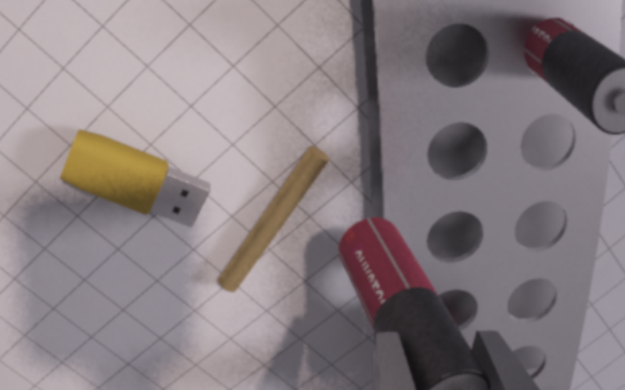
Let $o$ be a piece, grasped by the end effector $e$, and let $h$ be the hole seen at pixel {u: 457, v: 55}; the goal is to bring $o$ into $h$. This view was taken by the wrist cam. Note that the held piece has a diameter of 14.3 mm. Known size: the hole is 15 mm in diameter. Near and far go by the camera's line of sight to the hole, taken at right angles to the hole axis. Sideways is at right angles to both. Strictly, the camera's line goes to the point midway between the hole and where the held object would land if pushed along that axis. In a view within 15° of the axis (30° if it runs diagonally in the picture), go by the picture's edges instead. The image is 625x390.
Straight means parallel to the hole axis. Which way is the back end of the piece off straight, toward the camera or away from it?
Away from the camera, by 5°.

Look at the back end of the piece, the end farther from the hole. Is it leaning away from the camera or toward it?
Away

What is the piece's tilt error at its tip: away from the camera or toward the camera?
The tip is off by 5° toward the camera.

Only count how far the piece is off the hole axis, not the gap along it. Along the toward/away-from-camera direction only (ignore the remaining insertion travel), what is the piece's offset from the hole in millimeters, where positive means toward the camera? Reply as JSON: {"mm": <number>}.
{"mm": -21.6}

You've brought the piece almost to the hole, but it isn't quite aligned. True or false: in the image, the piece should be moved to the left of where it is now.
False

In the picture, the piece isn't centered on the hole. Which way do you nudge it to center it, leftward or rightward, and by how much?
Rightward, 38.1 mm

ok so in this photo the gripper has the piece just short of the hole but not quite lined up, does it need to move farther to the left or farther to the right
farther to the right

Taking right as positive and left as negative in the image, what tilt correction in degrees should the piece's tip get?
6°

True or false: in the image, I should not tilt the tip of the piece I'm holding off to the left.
True

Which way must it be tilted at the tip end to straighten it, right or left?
right
